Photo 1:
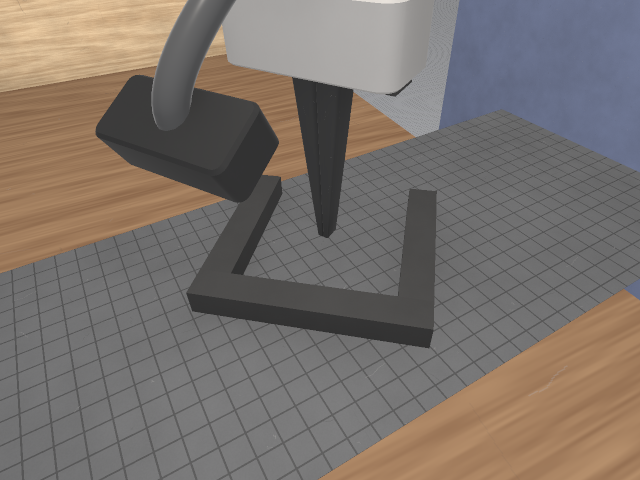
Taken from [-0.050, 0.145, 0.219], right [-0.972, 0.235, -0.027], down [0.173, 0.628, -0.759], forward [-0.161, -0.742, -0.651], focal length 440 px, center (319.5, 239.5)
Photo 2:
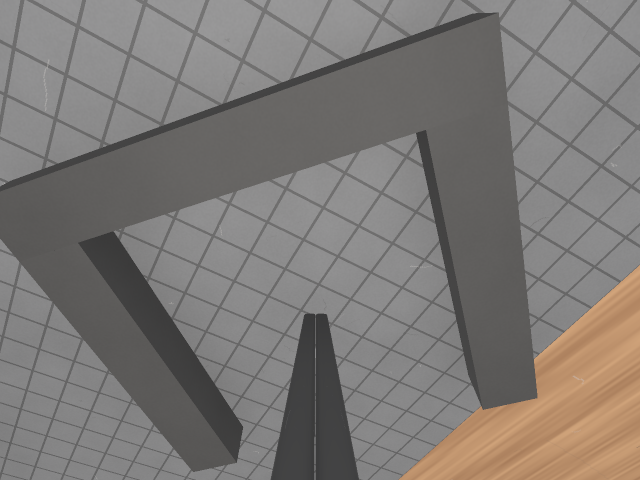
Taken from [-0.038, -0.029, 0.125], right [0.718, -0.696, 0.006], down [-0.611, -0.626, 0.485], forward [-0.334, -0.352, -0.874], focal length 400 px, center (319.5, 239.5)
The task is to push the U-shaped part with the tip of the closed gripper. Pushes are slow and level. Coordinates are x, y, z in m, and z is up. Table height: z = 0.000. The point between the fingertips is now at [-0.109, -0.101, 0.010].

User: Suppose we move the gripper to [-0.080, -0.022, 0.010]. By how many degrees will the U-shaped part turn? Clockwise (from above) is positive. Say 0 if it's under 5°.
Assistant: 0
